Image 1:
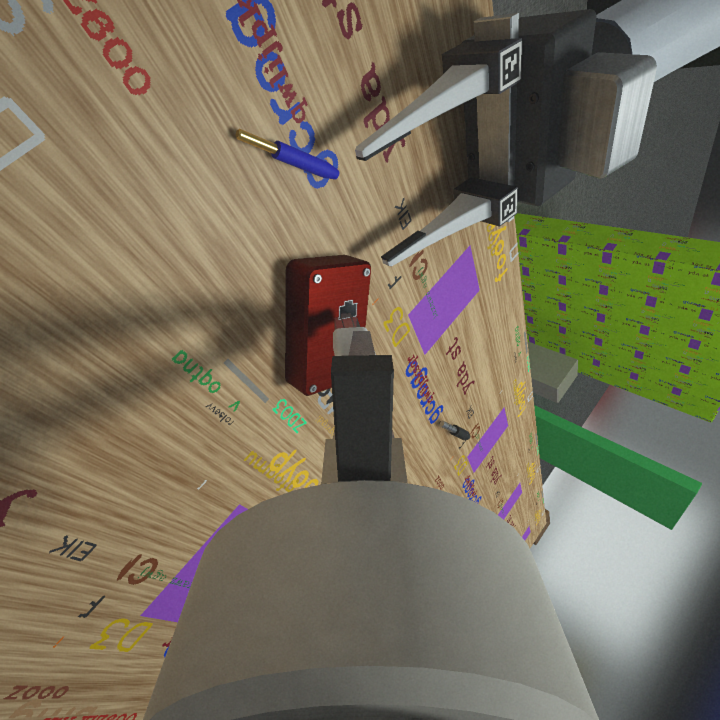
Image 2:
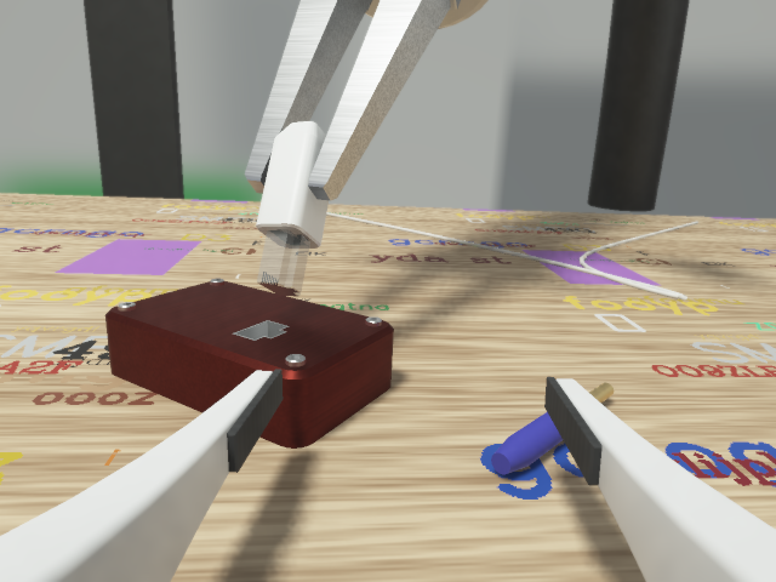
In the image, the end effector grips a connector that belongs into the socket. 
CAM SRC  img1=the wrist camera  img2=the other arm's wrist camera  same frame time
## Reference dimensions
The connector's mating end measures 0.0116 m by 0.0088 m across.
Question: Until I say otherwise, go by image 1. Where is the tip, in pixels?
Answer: [345, 322]
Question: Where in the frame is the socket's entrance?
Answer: [347, 311]
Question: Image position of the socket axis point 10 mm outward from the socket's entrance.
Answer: [360, 316]
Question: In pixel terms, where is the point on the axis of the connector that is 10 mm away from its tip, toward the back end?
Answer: [348, 333]
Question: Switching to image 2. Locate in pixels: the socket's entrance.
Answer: [261, 330]
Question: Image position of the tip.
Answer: [278, 289]
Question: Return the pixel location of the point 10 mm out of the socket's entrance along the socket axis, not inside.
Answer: [260, 293]
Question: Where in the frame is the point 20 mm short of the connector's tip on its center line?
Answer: [292, 221]
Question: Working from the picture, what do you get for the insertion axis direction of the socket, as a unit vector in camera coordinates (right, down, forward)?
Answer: [-0.05, 0.96, 0.29]
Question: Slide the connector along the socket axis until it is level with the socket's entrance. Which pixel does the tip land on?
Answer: [279, 319]
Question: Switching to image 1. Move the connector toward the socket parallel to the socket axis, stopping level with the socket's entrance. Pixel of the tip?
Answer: [335, 317]
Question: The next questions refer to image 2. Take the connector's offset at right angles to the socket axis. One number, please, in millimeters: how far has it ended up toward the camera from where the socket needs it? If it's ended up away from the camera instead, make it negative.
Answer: -7.7 mm
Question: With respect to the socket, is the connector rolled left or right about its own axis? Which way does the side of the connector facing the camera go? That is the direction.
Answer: Right
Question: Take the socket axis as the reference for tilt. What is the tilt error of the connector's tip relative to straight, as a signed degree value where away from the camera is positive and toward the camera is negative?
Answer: -31°
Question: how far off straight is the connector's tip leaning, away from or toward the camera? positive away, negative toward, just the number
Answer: -31°
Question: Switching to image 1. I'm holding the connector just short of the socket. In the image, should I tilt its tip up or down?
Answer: Down
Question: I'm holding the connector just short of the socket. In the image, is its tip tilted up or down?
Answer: Up
